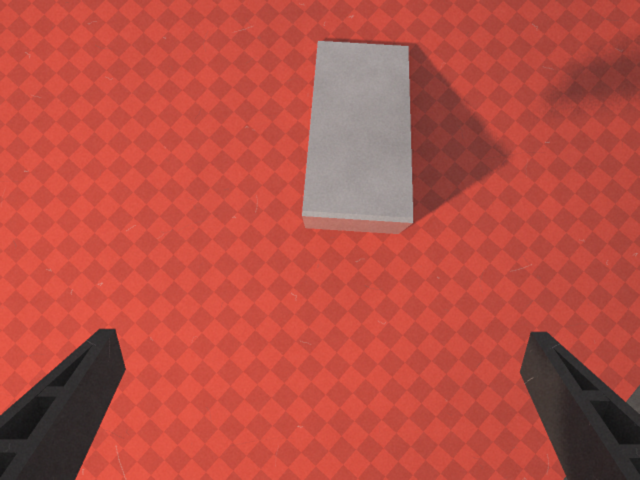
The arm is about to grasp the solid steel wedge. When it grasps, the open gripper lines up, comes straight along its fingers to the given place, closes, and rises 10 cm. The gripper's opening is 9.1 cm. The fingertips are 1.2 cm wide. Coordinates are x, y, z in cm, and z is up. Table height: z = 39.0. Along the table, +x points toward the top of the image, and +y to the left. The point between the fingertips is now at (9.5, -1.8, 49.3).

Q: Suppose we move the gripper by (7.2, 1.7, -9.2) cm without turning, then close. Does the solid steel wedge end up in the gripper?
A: No

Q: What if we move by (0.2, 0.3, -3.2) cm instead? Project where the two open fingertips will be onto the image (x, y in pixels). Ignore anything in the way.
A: (156, 328) and (467, 330)

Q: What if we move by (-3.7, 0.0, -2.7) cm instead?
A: (156, 475) and (489, 478)

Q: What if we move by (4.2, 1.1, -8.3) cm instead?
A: (183, 218) and (407, 220)
